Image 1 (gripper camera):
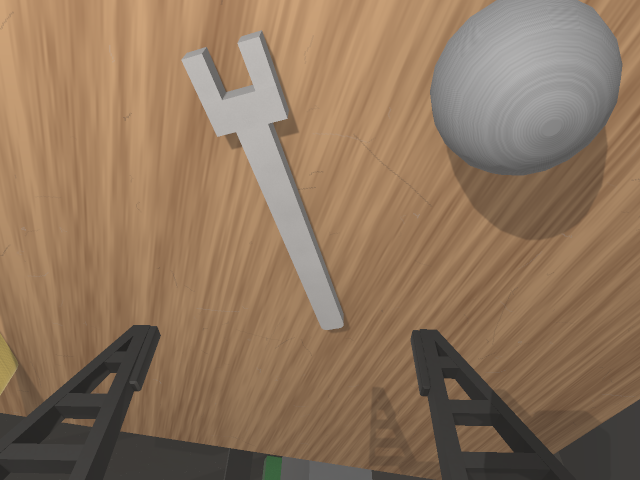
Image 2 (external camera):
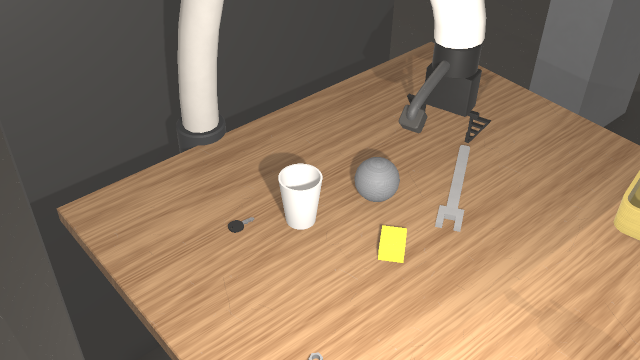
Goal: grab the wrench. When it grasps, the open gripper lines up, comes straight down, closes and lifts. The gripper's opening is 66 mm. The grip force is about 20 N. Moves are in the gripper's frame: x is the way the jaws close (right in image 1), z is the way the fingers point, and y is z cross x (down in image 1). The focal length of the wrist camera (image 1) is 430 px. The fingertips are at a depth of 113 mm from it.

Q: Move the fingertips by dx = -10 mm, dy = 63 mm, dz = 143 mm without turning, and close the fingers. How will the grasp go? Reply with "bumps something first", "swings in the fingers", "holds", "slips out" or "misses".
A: holds

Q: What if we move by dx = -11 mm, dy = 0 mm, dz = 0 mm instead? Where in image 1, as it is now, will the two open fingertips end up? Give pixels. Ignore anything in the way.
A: (119, 329) and (370, 333)

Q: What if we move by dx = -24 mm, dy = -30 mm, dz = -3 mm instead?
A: (13, 252) and (321, 256)
